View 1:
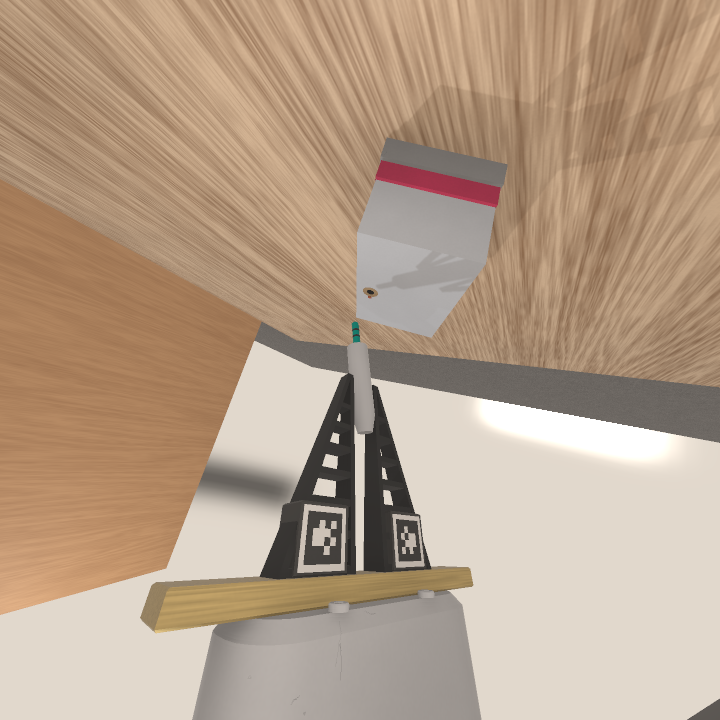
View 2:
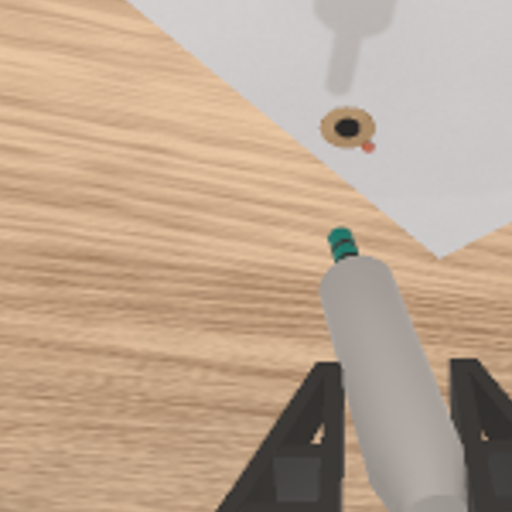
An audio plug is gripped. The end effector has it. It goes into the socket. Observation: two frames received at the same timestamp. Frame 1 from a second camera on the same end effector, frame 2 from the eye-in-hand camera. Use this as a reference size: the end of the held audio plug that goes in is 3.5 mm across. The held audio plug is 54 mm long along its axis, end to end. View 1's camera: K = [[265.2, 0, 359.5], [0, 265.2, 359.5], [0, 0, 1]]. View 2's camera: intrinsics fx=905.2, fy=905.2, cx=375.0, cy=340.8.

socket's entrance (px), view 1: [370, 292]
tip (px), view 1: [355, 323]
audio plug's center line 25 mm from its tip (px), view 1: [359, 368]
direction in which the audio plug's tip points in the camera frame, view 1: [-0.08, -0.89, 0.44]
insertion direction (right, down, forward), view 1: [0.28, -0.92, 0.29]
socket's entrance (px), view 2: [347, 127]
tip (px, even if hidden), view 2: [339, 236]
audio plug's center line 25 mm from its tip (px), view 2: [373, 337]
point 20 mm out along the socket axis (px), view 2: [348, 231]
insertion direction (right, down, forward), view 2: [-0.02, -0.83, 0.56]
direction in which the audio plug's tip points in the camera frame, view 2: [-0.19, -0.57, 0.80]
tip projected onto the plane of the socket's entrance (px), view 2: [339, 143]
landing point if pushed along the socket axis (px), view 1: [364, 292]
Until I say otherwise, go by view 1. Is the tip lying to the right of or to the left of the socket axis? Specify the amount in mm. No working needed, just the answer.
2.7 mm left
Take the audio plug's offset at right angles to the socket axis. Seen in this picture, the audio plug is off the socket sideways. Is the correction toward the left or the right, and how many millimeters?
Toward the right, 2.7 mm
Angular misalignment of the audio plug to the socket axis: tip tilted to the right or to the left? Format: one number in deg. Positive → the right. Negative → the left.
-19.1
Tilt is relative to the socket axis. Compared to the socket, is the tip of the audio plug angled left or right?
Left.
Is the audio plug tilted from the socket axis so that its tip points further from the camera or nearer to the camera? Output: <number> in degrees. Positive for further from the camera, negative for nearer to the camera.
+12.5
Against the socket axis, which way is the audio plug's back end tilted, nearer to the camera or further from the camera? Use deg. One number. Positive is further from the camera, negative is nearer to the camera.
-12.5
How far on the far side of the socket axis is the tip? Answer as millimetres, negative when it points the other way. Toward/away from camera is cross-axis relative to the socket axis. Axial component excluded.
+1.9
